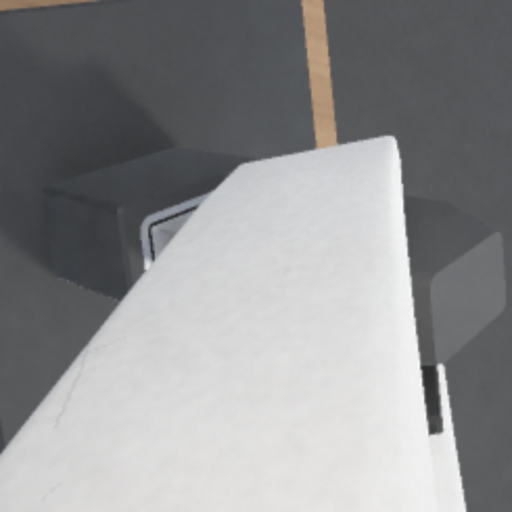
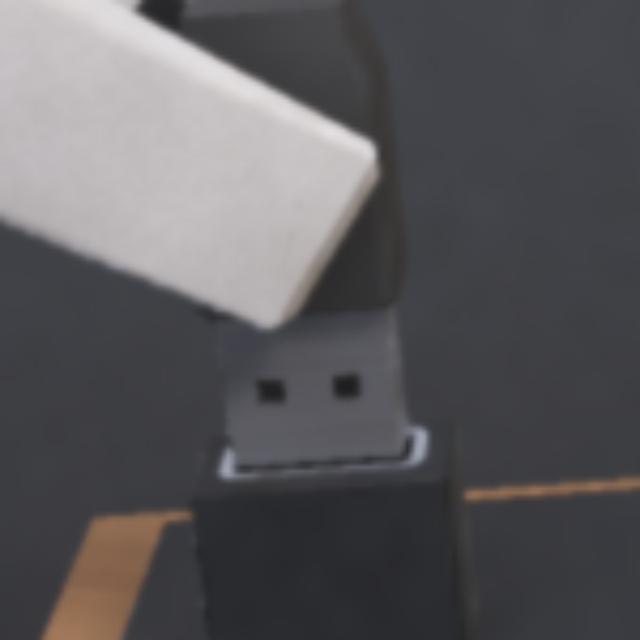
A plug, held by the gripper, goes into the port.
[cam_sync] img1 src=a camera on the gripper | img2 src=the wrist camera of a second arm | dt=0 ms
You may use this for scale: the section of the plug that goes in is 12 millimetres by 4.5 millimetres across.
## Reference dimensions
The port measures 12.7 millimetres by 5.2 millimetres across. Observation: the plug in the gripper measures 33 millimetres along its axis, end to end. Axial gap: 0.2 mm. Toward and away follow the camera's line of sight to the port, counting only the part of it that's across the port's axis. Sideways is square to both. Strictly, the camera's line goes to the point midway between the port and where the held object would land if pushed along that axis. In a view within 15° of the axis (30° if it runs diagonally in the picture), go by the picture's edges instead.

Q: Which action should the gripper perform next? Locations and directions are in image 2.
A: It's lined up and straight, so push it straight in.
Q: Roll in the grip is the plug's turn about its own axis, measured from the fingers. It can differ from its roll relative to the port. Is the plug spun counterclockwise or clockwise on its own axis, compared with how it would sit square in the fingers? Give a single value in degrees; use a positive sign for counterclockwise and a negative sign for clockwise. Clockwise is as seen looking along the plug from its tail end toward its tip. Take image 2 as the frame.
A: -12
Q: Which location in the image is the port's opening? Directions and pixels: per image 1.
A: (201,227)
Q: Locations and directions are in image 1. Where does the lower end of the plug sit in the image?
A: (201,227)
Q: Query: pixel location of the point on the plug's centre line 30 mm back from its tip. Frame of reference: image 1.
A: (435,285)
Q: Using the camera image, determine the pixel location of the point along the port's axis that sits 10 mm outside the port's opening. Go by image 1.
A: (266,243)
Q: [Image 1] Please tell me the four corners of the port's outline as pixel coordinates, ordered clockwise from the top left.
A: (146,224), (244,186), (249,230), (153,273)
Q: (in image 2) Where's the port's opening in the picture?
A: (324,453)
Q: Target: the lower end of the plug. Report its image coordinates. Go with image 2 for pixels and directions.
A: (321,451)
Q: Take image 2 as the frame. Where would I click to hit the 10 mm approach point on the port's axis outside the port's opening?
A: (308,322)
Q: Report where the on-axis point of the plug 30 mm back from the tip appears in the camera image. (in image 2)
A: (272,45)
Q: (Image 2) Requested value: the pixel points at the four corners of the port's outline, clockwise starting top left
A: (240,445), (417,433), (410,462), (230,474)
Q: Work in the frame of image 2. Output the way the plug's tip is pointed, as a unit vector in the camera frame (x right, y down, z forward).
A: [0.06, 0.94, 0.34]
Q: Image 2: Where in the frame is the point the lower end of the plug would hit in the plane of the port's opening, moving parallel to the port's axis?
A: (322,453)
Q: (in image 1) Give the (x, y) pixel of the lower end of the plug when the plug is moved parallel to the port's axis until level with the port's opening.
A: (200,227)
